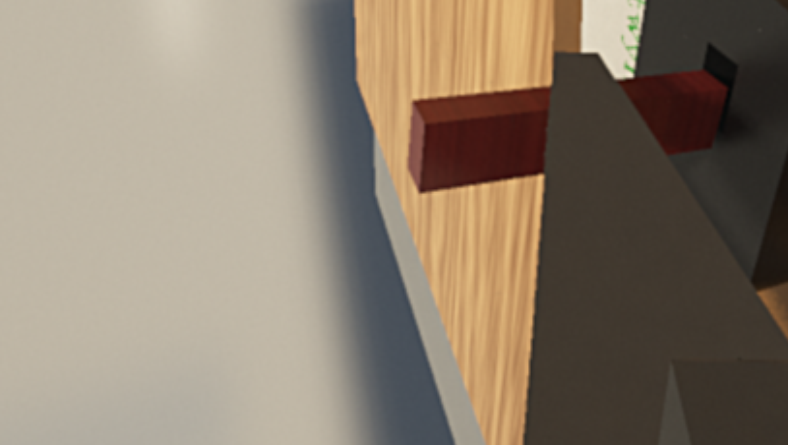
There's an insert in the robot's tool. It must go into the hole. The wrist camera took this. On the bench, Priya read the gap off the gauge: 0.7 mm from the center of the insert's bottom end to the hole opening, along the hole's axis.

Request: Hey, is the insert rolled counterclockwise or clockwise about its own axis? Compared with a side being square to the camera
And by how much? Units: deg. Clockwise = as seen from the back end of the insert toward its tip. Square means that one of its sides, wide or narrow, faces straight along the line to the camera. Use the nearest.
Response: clockwise, 36 degrees

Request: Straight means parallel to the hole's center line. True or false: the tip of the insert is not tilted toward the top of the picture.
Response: True

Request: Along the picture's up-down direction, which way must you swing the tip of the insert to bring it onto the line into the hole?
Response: Upward

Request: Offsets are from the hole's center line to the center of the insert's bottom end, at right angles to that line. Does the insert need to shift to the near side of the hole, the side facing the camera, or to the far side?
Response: near

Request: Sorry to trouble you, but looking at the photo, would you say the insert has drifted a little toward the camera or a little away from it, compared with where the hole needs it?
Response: away

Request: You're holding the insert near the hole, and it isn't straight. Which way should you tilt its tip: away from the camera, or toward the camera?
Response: toward
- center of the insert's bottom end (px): (707, 109)
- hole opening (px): (715, 87)
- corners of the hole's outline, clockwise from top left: (707, 41), (738, 65), (722, 133), (694, 106)
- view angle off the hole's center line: 54 degrees
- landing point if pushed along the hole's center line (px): (710, 108)
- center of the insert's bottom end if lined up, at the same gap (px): (712, 87)
